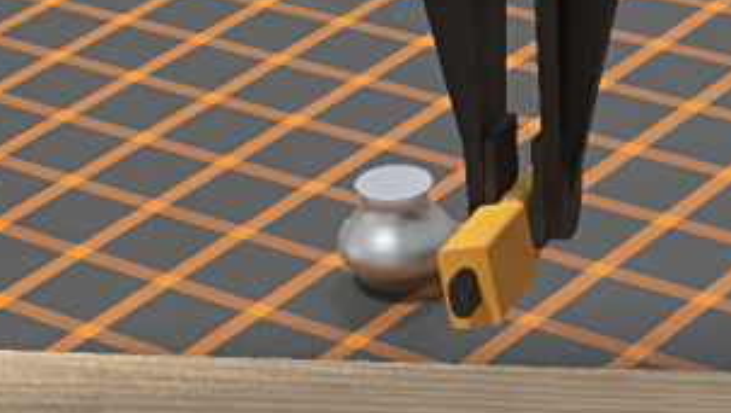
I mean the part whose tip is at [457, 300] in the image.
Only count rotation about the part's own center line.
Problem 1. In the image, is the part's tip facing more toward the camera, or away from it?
toward
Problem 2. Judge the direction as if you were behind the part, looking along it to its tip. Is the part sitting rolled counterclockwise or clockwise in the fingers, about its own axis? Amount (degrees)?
clockwise, 11°
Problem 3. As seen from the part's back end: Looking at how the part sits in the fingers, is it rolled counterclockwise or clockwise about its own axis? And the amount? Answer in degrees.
clockwise, 11°
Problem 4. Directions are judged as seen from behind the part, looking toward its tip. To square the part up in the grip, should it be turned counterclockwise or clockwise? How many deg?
counterclockwise, 11°
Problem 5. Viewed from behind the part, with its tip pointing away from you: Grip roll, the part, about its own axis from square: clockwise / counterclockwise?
clockwise
